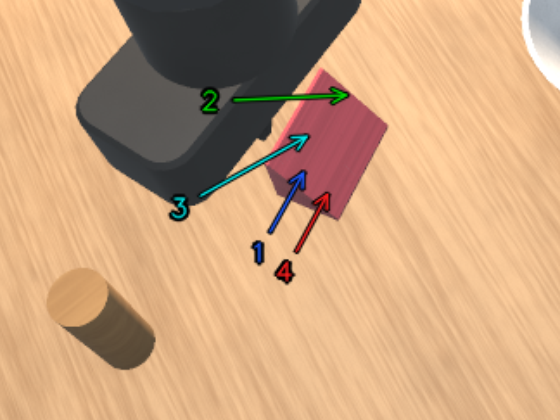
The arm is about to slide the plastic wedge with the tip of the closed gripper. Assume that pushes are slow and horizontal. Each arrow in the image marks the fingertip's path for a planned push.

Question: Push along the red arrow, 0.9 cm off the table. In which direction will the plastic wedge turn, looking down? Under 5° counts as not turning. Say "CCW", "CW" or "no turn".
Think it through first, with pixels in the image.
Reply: The push goes from [296, 251] to [327, 194].
In the image, it goes mostly up.
The center of mass is at [321, 145]. Projected to the push's height, it's at [323, 150].
The push's line passes right of the center of mass.
Pushing up, right of the center of mass, turns it counterclockwise.
Answer: CCW
